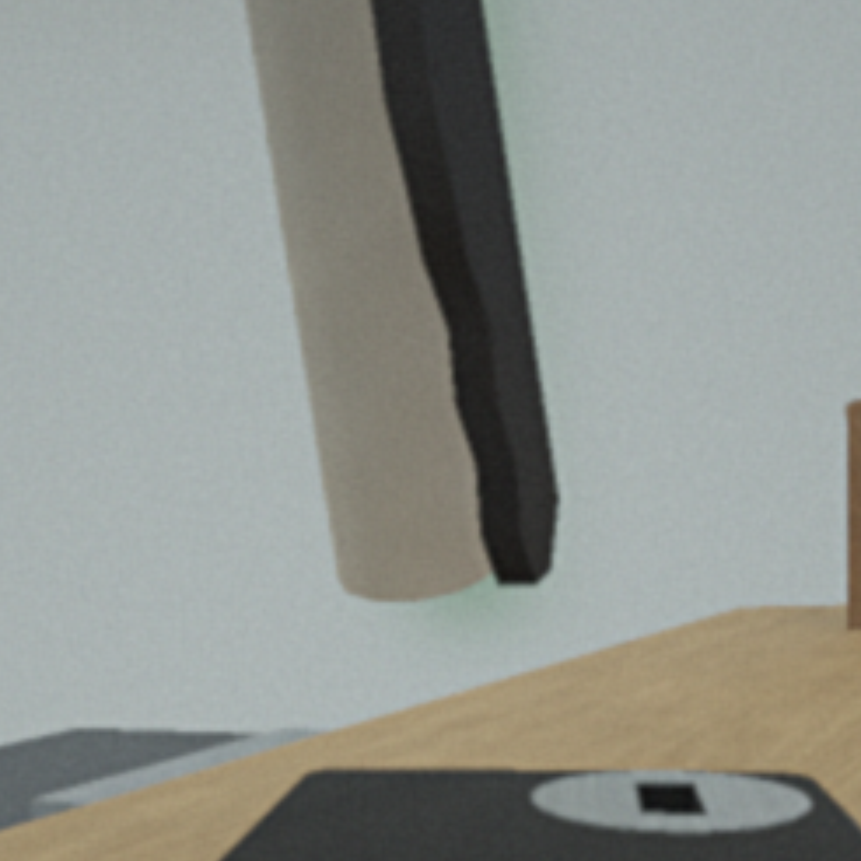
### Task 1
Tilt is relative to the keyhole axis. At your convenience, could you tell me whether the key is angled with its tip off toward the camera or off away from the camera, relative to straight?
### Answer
Away
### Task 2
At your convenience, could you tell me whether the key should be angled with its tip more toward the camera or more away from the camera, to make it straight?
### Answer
Toward
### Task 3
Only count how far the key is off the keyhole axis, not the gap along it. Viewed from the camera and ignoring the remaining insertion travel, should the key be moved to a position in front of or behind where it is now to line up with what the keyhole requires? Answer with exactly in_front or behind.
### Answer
in_front
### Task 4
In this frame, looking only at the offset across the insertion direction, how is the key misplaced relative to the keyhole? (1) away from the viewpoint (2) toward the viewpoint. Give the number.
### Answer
1
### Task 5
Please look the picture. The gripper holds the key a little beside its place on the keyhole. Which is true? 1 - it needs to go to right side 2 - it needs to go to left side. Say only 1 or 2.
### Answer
1
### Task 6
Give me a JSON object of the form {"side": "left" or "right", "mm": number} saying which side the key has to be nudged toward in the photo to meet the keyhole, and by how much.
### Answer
{"side": "right", "mm": 6.8}
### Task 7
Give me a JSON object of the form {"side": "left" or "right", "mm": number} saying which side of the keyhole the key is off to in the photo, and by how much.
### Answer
{"side": "left", "mm": 6.8}
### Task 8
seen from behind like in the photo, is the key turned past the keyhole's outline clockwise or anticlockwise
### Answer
clockwise
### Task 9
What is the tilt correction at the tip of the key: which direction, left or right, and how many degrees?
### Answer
Left, 8.2°
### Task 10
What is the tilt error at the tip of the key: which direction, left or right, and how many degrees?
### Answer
Right, 8.2°
